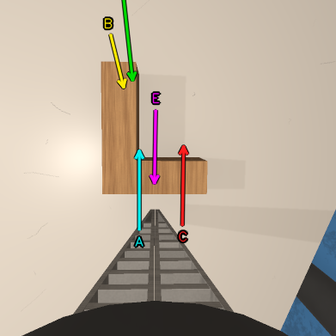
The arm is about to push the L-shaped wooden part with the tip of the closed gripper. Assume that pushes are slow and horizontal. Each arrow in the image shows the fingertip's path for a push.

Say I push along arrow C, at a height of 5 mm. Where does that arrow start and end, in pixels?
From [182, 224] to [183, 146]

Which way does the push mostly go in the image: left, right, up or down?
up

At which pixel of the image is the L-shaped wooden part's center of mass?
[139, 145]

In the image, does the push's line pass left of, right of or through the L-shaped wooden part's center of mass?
Right of it

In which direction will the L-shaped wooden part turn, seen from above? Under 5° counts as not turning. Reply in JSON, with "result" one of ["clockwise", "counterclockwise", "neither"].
{"result": "counterclockwise"}
